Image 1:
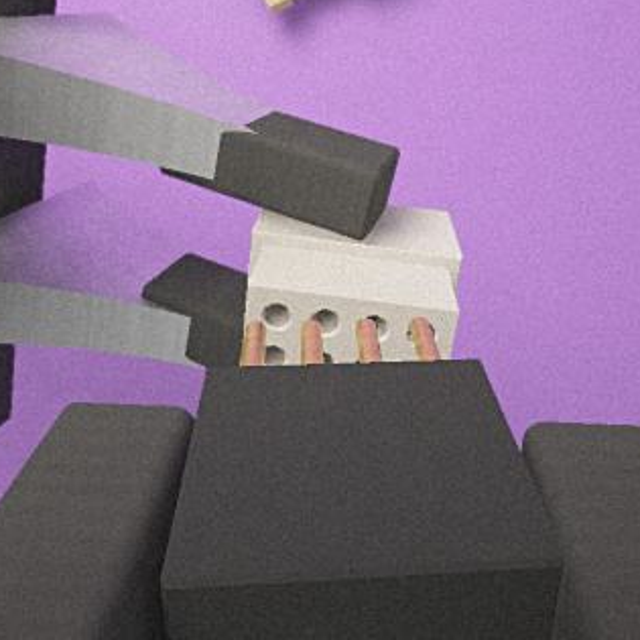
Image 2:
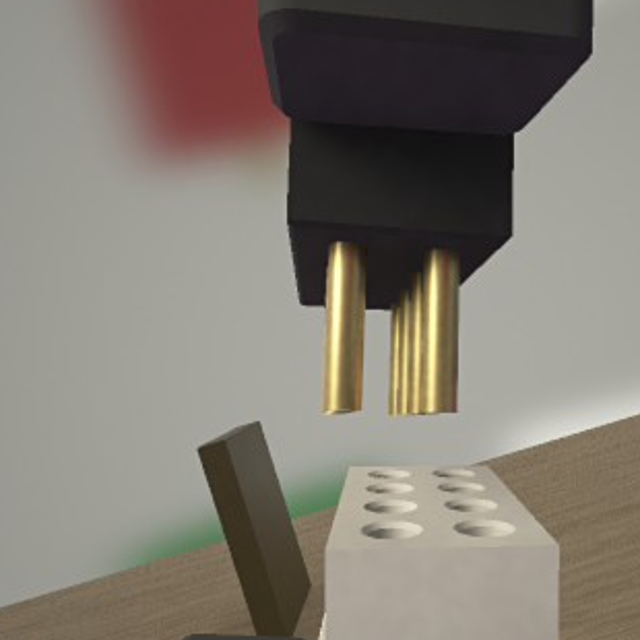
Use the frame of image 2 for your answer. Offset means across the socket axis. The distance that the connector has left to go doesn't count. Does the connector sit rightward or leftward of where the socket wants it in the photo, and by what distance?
Leftward, 3 mm
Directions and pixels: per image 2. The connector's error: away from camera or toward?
Toward the camera.
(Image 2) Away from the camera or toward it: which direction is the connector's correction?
Away from the camera.
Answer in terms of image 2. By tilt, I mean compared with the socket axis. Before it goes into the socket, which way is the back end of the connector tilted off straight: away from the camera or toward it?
The back end is tilted 6.6° away from the camera.
